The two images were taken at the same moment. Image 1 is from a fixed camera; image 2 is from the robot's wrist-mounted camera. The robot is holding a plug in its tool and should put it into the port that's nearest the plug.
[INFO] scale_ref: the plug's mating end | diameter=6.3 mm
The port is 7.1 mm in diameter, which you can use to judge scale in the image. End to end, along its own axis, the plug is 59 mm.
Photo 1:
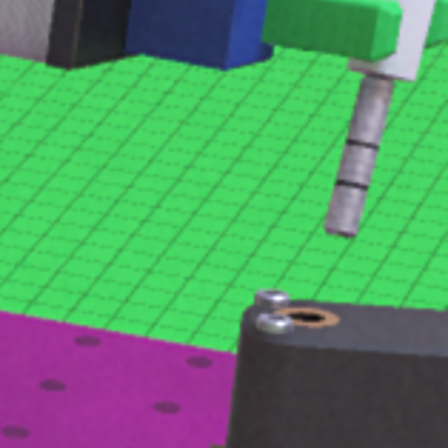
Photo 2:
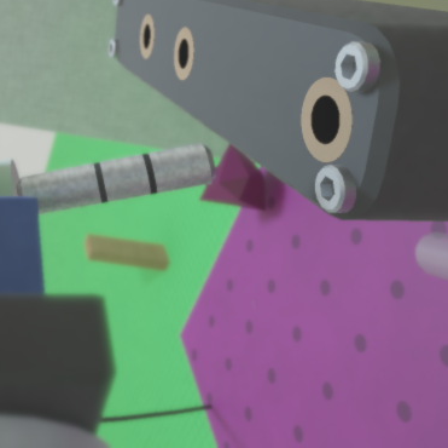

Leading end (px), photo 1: [338, 235]
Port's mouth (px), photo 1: [306, 317]
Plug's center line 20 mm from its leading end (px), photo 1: [366, 129]
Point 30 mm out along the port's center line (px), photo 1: [327, 158]
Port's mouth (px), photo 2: [325, 119]
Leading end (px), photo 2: [211, 162]
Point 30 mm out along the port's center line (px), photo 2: [118, 115]
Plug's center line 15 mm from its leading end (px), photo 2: [113, 180]
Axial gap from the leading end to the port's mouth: 13.6 mm
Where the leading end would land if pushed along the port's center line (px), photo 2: [299, 163]
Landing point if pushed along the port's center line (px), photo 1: [329, 306]
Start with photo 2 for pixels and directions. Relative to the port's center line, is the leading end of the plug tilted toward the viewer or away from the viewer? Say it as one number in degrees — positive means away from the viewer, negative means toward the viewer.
-12
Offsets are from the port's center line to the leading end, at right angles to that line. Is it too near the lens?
No
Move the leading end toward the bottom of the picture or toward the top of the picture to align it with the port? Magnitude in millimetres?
6.6 mm up
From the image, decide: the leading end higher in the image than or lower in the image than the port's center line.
Lower
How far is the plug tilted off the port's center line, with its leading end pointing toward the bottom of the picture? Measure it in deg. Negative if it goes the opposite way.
-12
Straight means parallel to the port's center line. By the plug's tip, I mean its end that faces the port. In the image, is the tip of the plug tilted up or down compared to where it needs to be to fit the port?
up
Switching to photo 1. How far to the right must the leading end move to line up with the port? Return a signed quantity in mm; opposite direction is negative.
-3.9
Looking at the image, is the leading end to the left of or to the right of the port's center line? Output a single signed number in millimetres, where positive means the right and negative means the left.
3.9
